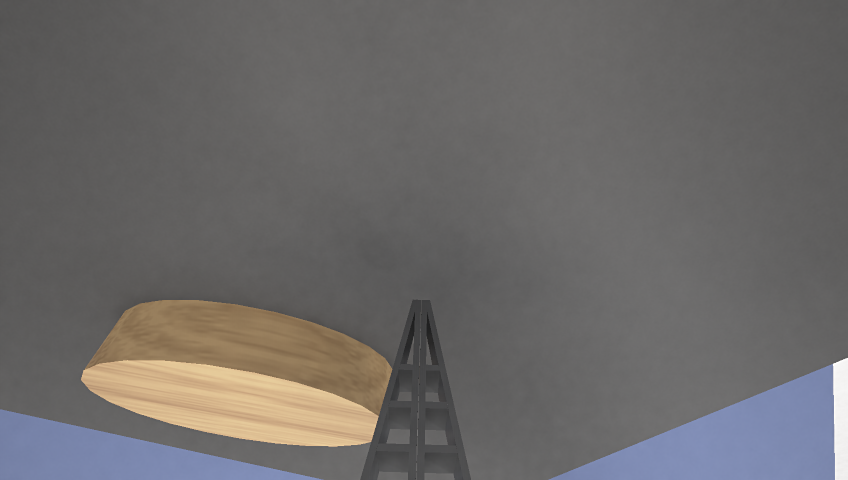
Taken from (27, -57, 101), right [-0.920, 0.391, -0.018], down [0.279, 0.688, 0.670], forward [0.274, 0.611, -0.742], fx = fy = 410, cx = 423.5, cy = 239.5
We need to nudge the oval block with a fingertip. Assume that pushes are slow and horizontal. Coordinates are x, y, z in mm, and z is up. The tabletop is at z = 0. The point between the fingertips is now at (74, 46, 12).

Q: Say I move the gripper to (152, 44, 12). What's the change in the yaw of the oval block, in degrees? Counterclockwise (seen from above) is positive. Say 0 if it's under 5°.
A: 21
